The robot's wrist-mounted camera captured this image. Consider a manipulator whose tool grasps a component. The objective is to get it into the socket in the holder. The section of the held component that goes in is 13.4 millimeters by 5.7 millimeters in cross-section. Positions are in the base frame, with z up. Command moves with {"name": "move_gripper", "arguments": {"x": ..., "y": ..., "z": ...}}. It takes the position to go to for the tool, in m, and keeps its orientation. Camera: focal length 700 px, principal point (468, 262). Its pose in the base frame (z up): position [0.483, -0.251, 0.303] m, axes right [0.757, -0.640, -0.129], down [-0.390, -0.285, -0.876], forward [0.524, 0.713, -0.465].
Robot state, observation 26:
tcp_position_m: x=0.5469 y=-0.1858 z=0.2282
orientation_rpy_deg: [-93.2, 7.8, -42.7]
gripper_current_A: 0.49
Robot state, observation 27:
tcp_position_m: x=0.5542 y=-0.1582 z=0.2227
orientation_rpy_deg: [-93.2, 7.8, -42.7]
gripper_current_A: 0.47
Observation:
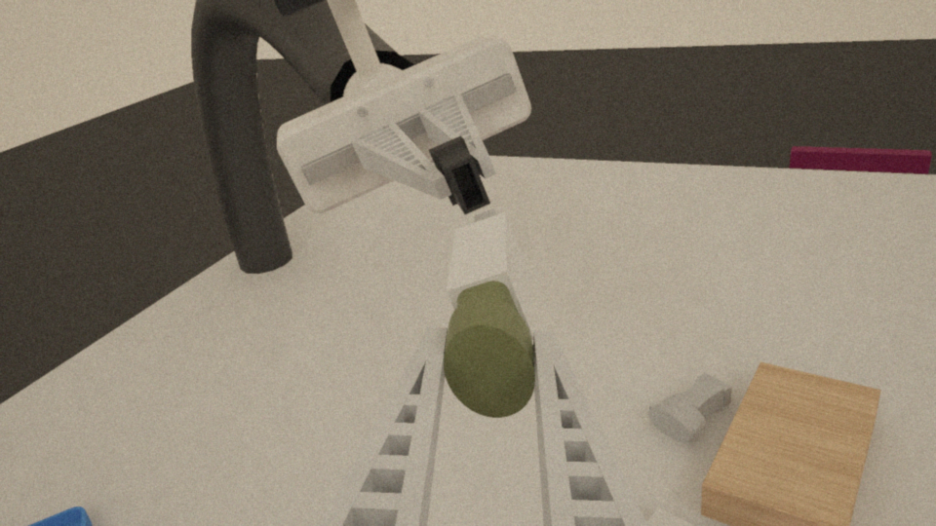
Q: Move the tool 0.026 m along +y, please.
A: {"name": "move_gripper", "arguments": {"x": 0.5542, "y": -0.1322, "z": 0.2227}}

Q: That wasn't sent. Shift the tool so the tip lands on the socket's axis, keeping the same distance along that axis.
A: {"name": "move_gripper", "arguments": {"x": 0.5535, "y": -0.1572, "z": 0.2282}}
